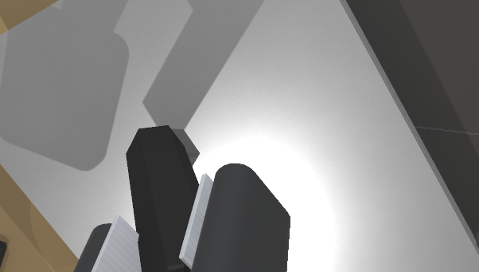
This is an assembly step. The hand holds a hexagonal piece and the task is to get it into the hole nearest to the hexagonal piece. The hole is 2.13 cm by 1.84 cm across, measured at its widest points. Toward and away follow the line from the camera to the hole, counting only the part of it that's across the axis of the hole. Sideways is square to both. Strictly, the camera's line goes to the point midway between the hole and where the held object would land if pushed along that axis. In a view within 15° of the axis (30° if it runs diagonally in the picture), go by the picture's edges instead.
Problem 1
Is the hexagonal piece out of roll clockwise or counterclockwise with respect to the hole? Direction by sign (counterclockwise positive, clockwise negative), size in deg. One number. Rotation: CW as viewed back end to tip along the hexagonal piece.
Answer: 1

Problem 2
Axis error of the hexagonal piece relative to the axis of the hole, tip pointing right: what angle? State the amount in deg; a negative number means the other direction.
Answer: -16

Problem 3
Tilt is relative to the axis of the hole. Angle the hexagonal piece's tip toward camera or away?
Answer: toward

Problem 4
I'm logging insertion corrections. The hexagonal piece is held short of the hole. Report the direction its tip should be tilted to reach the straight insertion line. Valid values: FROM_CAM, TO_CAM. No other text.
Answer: TO_CAM

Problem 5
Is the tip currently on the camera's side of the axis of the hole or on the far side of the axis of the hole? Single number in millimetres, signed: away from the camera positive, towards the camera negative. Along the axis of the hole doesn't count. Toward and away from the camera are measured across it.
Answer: -5.5

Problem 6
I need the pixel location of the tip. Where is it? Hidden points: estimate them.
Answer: (155, 149)

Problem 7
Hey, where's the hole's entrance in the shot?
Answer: (169, 152)

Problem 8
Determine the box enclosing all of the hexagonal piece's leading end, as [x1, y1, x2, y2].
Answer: [129, 126, 180, 171]

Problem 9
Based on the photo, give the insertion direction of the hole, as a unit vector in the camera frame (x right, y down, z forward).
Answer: [-0.01, -0.33, 0.94]

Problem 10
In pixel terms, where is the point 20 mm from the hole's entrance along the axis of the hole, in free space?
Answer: (154, 180)

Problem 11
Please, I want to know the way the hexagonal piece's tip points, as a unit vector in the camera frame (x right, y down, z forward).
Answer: [-0.36, -0.27, 0.89]

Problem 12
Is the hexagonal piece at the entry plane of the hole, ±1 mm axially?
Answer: No

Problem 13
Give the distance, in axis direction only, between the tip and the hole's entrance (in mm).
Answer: 12.0

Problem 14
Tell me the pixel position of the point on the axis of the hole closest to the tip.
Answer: (161, 168)

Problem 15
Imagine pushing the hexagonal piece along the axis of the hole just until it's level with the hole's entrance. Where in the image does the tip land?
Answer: (164, 134)

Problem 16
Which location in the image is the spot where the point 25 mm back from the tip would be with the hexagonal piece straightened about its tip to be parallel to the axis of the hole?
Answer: (132, 187)
